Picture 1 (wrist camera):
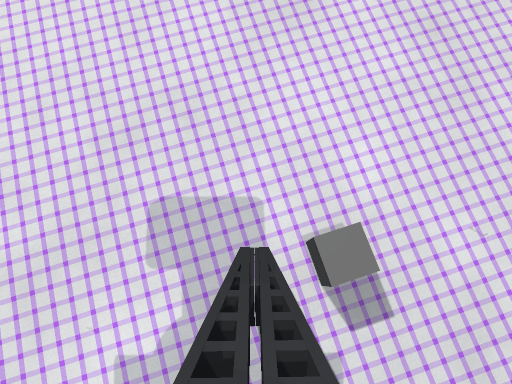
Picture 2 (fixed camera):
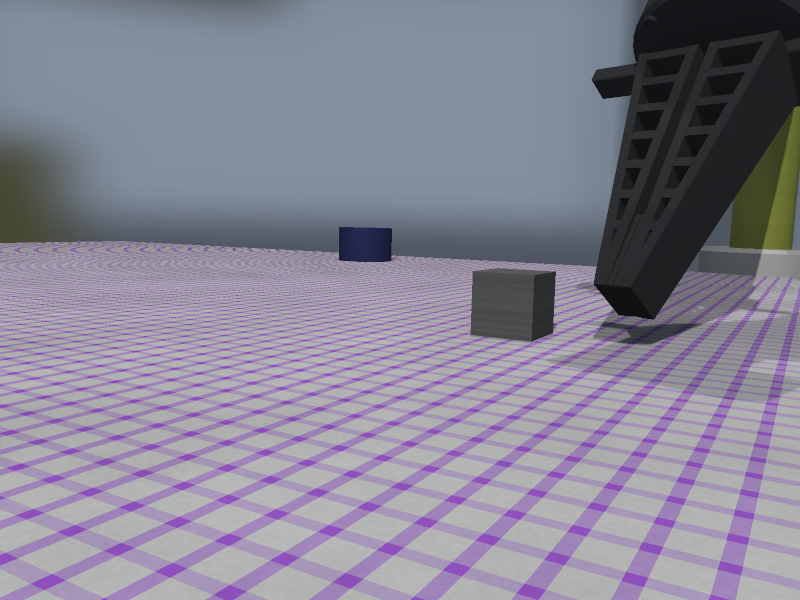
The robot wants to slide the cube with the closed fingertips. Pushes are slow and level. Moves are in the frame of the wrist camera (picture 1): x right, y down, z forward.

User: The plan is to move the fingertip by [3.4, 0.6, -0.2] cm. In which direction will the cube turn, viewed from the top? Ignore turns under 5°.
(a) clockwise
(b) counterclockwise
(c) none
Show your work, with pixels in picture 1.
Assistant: The push goes from [254, 265] to [336, 281].
In picture 1, it goes mostly right.
The center of mass is at [339, 255].
The push's line passes below the center of mass.
Pushing right, below the center of mass, turns it counterclockwise.
Answer: b
